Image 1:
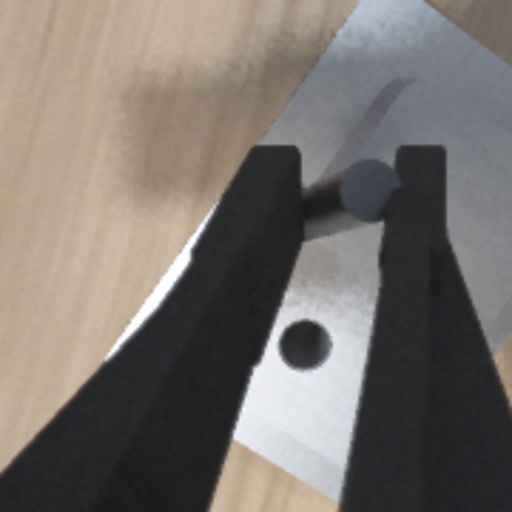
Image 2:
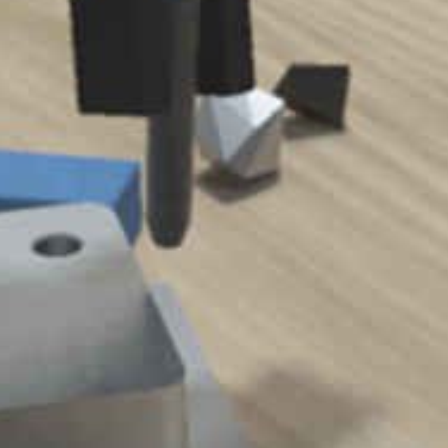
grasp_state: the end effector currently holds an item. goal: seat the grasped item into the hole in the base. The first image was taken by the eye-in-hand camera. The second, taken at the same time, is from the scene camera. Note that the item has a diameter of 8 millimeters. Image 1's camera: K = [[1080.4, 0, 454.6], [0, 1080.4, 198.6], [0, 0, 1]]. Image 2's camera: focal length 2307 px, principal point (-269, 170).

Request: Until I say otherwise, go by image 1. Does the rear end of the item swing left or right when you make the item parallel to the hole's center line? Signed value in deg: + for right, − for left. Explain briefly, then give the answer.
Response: Leading end at (286, 222)
50 mm back along its center line: (361, 194)
If it were straight, that would be at (300, 279)
The difference has a component of 63.0 px right
At about 7.87 px/mm, that's 63.0 / 7.87 = 8.0 mm
Its rear end leans asin(8.0 / 50) = 9° that way, so its leading end points left
Final answer: -9

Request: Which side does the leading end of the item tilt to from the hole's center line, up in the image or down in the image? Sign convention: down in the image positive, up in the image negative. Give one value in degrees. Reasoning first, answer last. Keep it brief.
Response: Leading end at (286, 222)
50 mm back along its center line: (361, 194)
If it were straight, that would be at (300, 279)
The difference has a component of 80.9 px up in the image
At about 7.75 px/mm, that's 80.9 / 7.75 = 10.4 mm
Its rear end leans asin(10.4 / 50) = 12° that way, so its leading end points down in the image
Final answer: 12

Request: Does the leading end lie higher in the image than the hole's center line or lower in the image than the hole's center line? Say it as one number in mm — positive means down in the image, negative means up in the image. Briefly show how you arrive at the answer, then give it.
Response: Leading end at (286, 222), hole at (305, 345)
Gap along the axis ≈ 7.7 mm
Pushed straight in, it lands at (284, 216)
Its miss has a component of 129.8 px up in the image
Scale that way ≈ 5.45 px/mm
Offset = 129.8 / 5.45 = 23.8 mm
Final answer: -23.8

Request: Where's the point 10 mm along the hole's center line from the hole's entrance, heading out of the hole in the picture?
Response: (308, 360)

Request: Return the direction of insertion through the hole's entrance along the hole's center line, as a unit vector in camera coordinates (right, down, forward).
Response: [-0.19, -0.12, 0.97]

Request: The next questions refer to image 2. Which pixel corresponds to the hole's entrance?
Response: (56, 244)

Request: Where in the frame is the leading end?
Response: (167, 238)

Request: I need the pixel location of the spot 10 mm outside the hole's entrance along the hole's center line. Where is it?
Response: (53, 195)

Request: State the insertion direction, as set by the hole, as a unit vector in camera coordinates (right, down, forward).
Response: [0.11, 0.90, 0.43]

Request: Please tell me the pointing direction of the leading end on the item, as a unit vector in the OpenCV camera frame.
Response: [0.10, 0.75, 0.65]

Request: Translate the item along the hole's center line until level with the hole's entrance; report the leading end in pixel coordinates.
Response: (169, 278)

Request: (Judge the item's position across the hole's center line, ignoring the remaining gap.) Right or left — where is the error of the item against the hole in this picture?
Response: Right

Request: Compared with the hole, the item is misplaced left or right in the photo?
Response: Right
